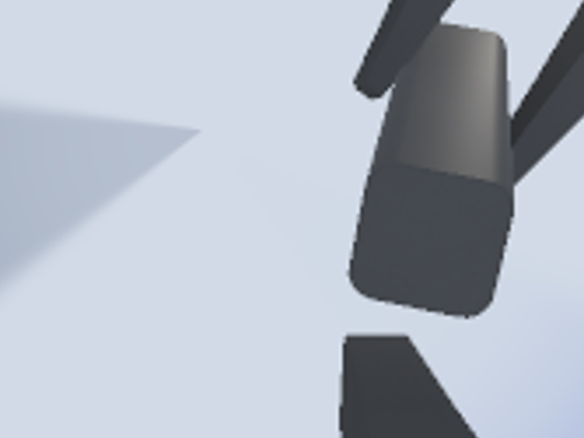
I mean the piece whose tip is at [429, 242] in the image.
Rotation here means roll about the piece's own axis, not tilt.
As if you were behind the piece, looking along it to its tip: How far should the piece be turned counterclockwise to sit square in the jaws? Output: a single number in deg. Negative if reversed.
28.4
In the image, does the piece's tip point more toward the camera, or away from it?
Toward
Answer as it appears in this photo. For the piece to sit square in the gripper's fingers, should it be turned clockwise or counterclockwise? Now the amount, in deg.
Clockwise, 28.4°
